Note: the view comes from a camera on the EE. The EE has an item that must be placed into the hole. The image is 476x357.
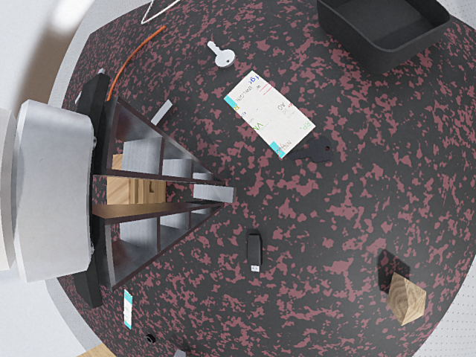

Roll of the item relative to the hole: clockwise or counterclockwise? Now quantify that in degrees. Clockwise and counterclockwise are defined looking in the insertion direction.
Can't tell exactly from this view: somewhere between 15.0° clockwise and 13.0° counterclockwise. A closer look or another angle would help.
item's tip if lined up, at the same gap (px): (196, 190)
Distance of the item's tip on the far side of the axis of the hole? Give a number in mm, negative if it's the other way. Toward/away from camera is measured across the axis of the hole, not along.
-1.0
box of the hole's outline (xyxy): [149, 180, 154, 193]
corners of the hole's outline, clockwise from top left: (149, 180), (154, 181), (154, 192), (149, 193)
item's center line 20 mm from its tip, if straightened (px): (216, 191)
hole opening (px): (152, 186)
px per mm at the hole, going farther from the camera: 0.7
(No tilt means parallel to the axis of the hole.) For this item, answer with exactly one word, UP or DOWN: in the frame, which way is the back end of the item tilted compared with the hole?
DOWN
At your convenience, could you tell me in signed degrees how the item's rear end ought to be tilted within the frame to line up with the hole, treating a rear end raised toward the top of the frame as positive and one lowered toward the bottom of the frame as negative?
+2.6°
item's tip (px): (195, 190)
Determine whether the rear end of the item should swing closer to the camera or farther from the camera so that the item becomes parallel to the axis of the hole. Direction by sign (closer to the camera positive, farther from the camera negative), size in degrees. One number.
2.3
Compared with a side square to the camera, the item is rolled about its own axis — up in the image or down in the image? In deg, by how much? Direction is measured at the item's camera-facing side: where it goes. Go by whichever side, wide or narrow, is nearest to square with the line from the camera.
Hard to tell from this view: somewhere between 2.0° up and 27.0° down. A closer look or another angle would help.
